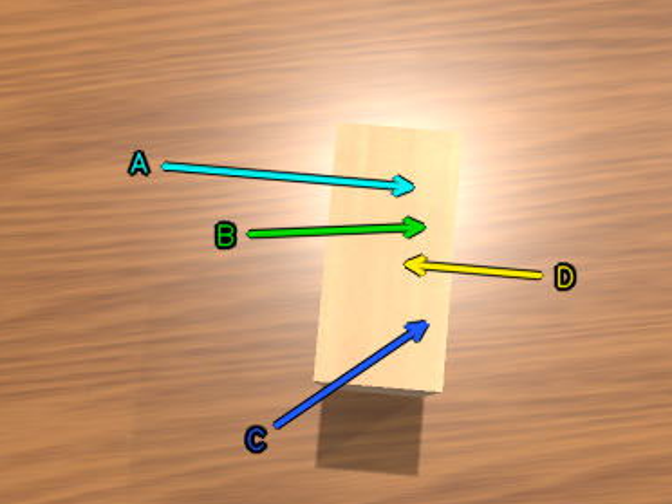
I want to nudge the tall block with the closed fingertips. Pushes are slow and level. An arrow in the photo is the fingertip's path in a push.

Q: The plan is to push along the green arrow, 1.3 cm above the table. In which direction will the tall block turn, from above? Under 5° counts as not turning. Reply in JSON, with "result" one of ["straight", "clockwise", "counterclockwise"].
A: {"result": "clockwise"}
